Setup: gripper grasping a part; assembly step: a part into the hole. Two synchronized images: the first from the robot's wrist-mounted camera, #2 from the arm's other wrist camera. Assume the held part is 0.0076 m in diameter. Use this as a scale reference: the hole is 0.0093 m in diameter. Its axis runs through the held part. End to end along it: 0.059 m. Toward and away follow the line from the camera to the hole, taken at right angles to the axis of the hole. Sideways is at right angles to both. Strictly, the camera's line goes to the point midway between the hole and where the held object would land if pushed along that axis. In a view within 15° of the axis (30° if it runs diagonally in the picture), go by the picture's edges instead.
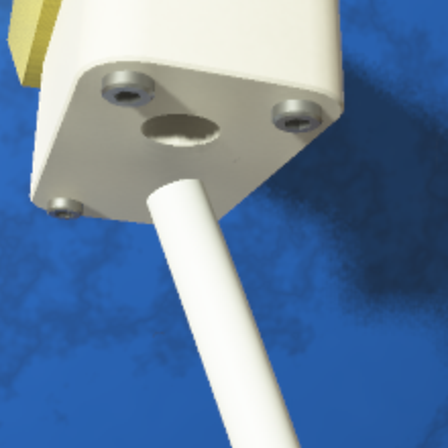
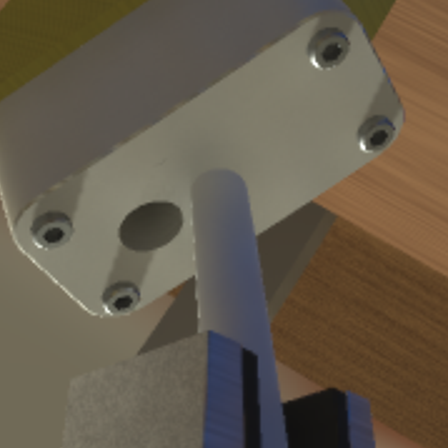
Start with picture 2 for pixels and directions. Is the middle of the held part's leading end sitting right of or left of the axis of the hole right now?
right
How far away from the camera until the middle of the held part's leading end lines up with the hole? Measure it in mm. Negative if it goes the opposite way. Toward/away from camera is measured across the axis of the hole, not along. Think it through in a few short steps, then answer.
Picture 2: tip at (218, 193), hole at (151, 226)
Picture 1: tip at (175, 193), hole at (180, 130)
Let g be the gap along the axis, d the offset away from picture 2's camera, and s the offset to the right in picture 2
s ≈ 10.0 mm
In picture 2 it looks -0.3 mm out along the axis: 0.73 g + 0.68 d - 0.03 s = -0.3
In picture 1 it looks 8.0 mm out along the axis: 0.92 g - 0.17 d + 0.36 s = 8.0
Solving: g = 4.0 mm, d = -4.3 mm
Answer: 4.3
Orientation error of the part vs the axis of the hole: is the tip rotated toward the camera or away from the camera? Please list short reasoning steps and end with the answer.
If it were straight, the part would be seen about 47° from end-on
It's seen about 30° from end-on
Its back end leans 47 - 30 = 17° toward the camera, so its tip points away from the camera
Answer: away
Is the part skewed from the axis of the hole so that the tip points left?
no
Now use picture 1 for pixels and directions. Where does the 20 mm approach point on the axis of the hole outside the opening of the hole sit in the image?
(174, 299)
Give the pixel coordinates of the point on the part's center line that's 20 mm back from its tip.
(228, 340)
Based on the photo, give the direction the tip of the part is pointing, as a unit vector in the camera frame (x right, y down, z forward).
[-0.31, -0.90, 0.30]
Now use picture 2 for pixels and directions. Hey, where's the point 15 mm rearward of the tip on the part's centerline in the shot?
(226, 256)
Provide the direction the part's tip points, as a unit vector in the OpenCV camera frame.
[0.10, -0.40, 0.91]
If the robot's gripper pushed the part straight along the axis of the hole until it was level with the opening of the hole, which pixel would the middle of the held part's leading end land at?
(208, 174)
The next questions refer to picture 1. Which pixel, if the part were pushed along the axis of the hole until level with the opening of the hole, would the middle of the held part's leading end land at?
(176, 163)
